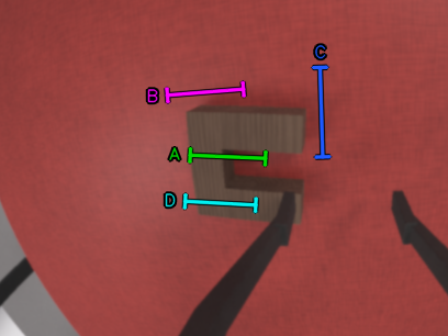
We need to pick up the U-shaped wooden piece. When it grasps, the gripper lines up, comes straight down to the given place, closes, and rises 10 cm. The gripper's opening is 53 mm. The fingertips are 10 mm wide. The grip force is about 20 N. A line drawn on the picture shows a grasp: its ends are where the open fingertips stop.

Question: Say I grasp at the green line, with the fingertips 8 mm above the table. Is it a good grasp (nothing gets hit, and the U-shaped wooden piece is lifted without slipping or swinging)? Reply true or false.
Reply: true
